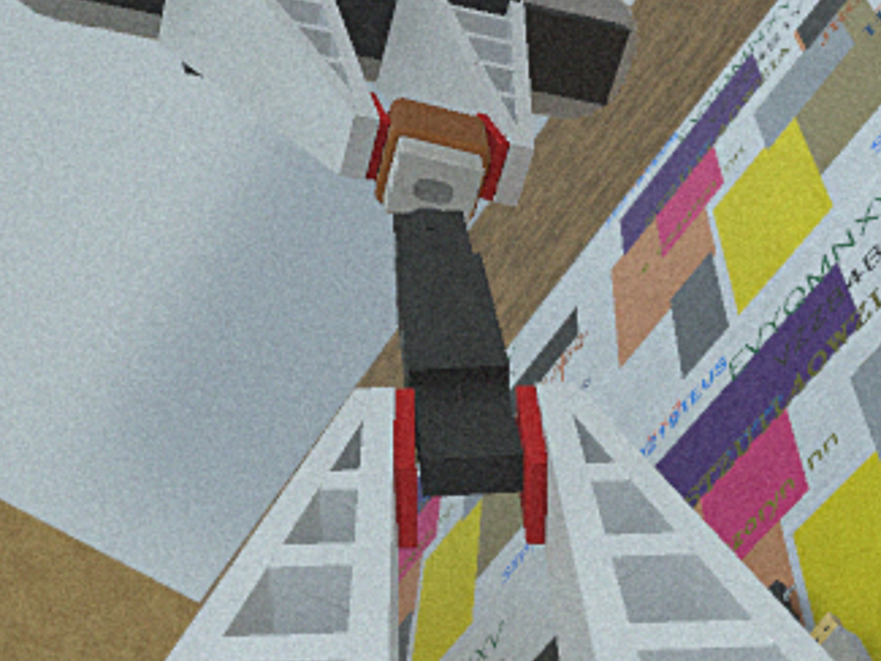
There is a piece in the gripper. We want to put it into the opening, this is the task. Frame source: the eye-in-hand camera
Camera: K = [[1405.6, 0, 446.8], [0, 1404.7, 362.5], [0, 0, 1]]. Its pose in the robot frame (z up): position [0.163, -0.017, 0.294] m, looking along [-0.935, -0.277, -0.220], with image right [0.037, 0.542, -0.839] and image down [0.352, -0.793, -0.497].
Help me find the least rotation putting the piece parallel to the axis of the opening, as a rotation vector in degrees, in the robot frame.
[0, -2, -1]
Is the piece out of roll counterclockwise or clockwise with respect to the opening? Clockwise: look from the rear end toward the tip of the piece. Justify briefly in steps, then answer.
Across its tip, its midline runs from [413, 214] to [437, 213]
Matched to the opening, that would run from [414, 210] to [437, 216]
So it's rolled about 16° counterclockwise
=> counterclockwise
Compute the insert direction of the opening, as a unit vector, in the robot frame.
[-0.99, 0.09, 0.06]
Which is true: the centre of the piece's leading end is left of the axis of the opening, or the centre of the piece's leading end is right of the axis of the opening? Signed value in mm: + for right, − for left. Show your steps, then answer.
Tip at [425, 213], opening at [433, 191]
Gap along the axis ≈ 10.7 mm
Pushed straight in, it lands at [424, 189]
Its miss has a component of 9.4 px left
Scale that way ≈ 6.47 px/mm
Offset = 9.4 / 6.47 = 1.5 mm
=> -1.5
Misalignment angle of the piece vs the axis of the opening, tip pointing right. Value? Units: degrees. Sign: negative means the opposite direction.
-2
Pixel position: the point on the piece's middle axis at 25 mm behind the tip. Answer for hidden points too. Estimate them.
[437, 280]
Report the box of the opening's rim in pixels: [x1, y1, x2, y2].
[412, 178, 454, 205]
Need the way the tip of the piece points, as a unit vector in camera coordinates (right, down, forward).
[-0.08, -0.45, 0.89]
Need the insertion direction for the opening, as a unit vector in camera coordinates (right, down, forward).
[-0.04, -0.45, 0.89]
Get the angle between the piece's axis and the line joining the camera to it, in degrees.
21°
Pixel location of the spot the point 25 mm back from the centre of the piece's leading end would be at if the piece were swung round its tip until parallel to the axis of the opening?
[429, 280]
